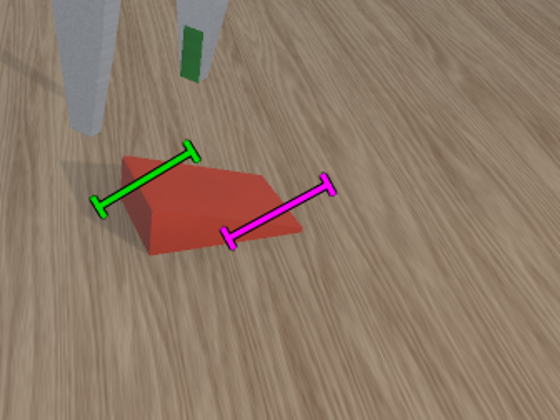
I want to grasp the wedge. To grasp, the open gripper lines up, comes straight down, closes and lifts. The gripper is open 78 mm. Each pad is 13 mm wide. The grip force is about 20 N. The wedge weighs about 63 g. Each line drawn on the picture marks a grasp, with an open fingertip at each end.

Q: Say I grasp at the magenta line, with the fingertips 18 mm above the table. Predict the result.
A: The fingers miss it, and close on air.
